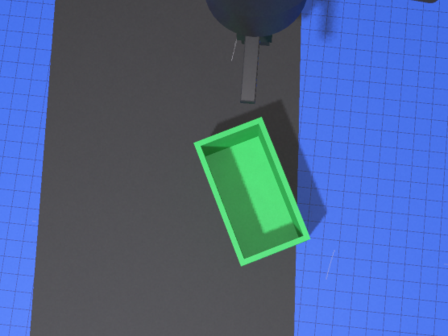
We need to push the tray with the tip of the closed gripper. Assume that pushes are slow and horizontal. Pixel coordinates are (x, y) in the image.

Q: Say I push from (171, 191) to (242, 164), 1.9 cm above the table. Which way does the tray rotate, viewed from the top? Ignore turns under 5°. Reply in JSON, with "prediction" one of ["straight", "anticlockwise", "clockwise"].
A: {"prediction": "clockwise"}
